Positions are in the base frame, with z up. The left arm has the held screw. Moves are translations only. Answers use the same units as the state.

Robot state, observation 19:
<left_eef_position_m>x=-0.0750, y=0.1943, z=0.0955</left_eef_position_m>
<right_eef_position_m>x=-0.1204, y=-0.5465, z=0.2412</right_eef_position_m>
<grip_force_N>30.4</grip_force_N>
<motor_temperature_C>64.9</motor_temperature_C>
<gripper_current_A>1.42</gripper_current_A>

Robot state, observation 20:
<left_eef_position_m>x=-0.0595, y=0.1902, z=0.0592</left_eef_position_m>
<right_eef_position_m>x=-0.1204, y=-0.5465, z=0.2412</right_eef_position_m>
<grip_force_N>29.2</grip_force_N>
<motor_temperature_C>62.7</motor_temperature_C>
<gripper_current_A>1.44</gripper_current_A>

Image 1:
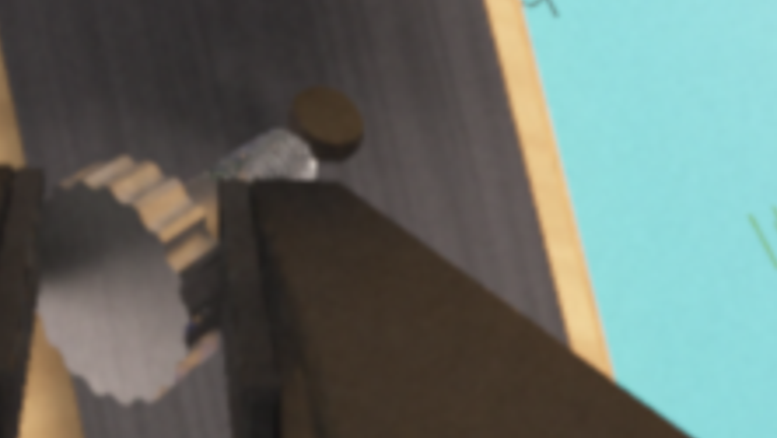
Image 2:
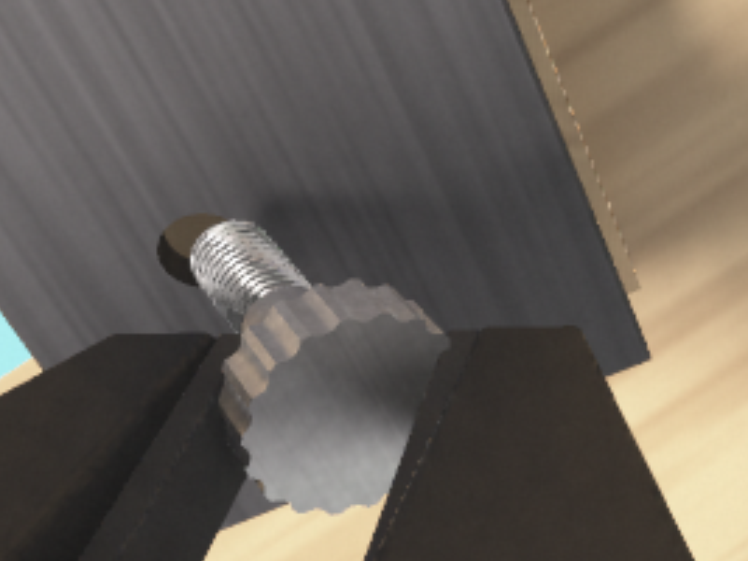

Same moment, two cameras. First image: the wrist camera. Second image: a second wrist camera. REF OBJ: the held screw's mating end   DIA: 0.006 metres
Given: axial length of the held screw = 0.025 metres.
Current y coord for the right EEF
-0.5465

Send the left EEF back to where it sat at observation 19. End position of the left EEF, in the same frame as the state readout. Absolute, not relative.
x=-0.0750, y=0.1943, z=0.0955
